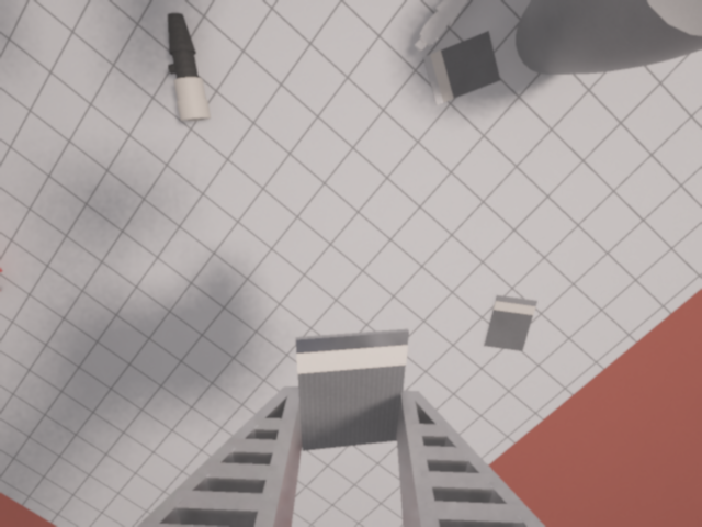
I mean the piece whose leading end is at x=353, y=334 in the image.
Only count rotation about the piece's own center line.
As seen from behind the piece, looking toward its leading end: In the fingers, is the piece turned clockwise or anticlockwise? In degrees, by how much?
clockwise, 9.4°

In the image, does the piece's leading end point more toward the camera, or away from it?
toward
